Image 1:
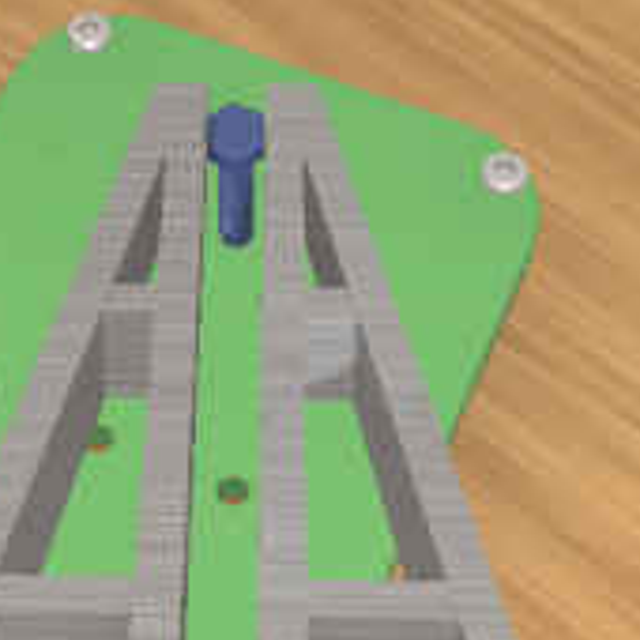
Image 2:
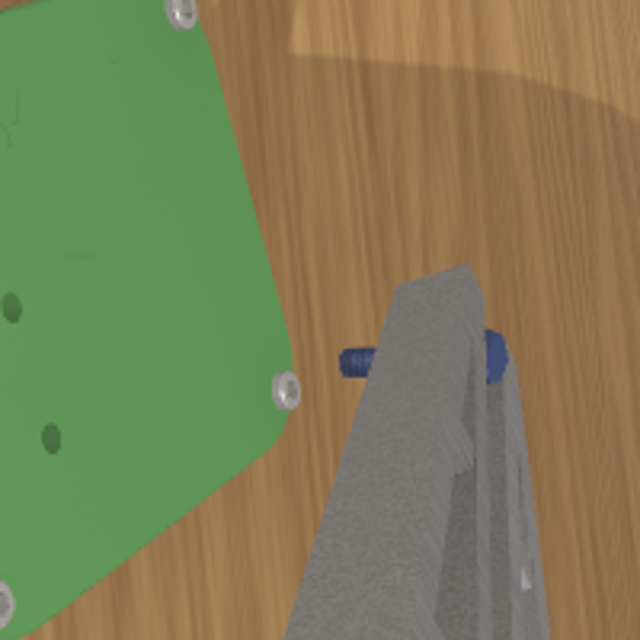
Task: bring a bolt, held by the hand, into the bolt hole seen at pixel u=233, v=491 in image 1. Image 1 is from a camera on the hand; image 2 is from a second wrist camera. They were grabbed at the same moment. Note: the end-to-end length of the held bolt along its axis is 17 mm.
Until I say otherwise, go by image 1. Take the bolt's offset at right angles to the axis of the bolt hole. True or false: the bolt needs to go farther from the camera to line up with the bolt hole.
False

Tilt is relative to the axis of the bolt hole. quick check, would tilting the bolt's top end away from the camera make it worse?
no
